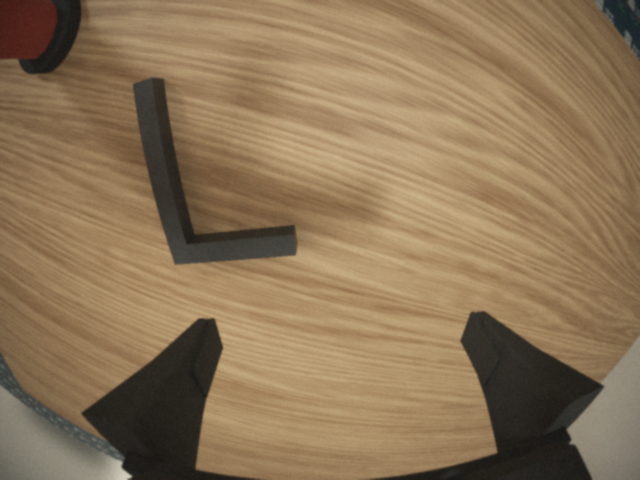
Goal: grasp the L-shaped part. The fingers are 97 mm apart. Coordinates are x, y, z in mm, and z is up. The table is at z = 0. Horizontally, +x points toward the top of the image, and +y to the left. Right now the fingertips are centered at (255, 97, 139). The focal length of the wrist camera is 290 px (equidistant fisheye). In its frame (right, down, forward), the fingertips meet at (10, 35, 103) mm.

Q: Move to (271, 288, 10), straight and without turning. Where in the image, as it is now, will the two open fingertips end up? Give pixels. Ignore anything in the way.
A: (81, 204) and (158, 197)

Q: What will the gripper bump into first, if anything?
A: The L-shaped part

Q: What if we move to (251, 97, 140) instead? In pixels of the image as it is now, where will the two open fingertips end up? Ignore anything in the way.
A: (221, 343) and (462, 336)

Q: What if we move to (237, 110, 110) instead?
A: (217, 317) and (410, 316)

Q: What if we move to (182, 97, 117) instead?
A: (255, 394) and (415, 389)

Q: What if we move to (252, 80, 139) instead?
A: (265, 341) and (496, 327)

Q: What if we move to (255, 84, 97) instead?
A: (269, 275) and (455, 271)

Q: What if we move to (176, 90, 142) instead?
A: (265, 434) and (434, 425)

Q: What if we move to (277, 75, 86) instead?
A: (286, 226) and (468, 225)
